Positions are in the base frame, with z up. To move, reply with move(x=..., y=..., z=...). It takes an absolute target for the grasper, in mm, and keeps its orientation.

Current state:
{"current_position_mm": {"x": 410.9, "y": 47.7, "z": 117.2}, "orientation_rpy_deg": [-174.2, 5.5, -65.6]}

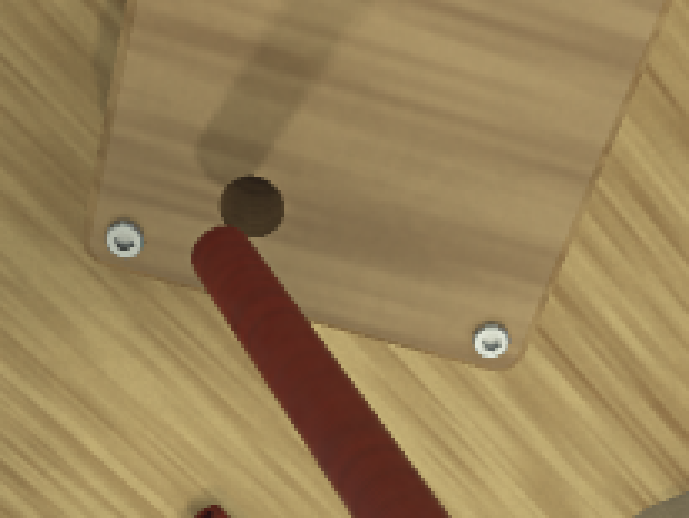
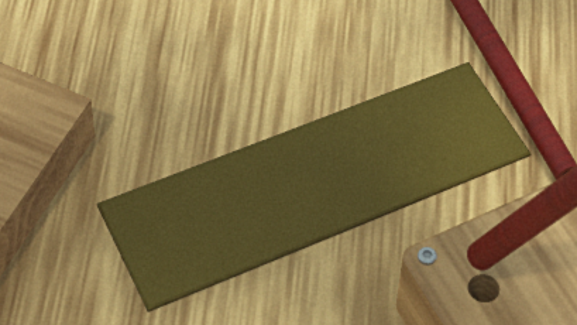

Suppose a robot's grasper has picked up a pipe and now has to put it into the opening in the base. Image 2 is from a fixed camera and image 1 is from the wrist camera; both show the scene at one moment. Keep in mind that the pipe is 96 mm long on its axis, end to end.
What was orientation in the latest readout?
[-174.2, 5.5, -65.6]
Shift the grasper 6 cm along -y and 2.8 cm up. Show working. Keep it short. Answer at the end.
Now at {"x": 410.9, "y": 47.7, "z": 117.2}
Move by {"x": 0.0, "y": -60.0, "z": 28.0}
x: 410.9 + 0.0 = 410.9
y: 47.7 - 60.0 = -12.3
z: 117.2 + 28.0 = 145.2
Final answer: move(x=410.9, y=-12.3, z=145.2)
